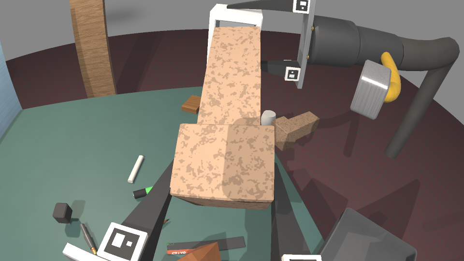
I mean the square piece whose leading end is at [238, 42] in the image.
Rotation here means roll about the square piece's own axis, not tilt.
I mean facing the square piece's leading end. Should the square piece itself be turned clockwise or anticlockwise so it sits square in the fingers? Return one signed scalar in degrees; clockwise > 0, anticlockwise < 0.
-9
